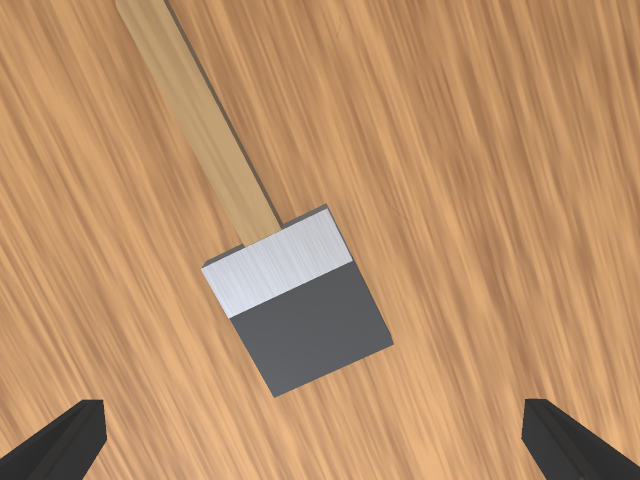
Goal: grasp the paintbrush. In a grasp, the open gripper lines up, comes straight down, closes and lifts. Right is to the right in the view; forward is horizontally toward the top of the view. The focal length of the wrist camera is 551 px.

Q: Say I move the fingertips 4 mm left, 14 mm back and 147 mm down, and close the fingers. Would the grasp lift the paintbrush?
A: No.

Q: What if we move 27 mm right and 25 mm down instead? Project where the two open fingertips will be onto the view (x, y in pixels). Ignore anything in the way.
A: (259, 359) and (596, 358)

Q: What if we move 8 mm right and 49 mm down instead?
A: (201, 320) and (487, 320)

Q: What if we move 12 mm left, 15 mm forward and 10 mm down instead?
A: (58, 322) and (453, 322)

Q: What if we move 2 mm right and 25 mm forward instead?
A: (105, 294) and (548, 294)
